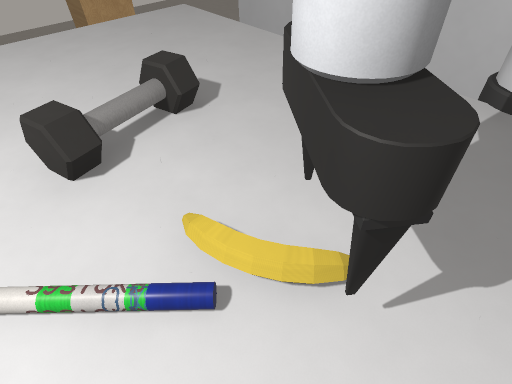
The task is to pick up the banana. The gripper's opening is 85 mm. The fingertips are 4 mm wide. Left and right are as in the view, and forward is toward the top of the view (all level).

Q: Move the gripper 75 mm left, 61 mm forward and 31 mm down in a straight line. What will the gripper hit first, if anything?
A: The banana
